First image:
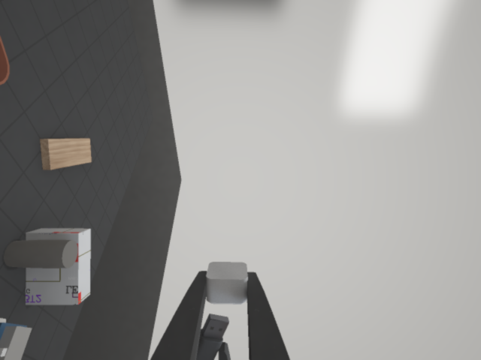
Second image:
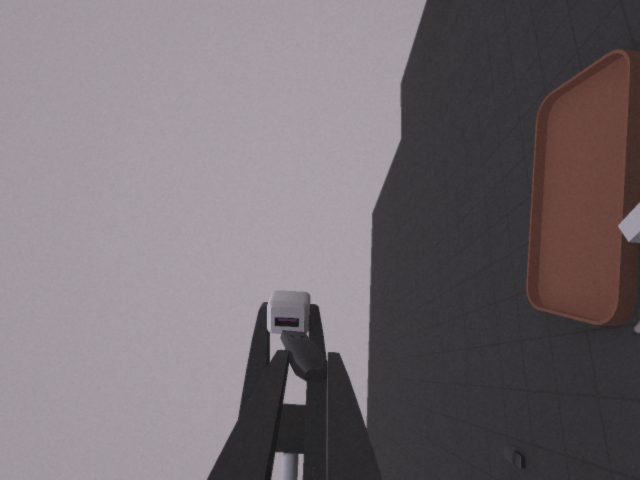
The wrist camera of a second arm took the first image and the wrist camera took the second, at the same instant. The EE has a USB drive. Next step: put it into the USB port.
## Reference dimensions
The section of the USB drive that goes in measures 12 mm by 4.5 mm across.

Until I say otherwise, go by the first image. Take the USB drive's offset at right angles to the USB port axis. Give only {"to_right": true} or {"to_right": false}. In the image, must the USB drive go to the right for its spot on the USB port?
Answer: {"to_right": true}
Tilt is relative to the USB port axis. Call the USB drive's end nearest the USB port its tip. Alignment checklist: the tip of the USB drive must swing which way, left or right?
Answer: left
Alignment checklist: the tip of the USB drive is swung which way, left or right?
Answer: right
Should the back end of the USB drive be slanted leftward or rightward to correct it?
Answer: It should be slanted rightward.
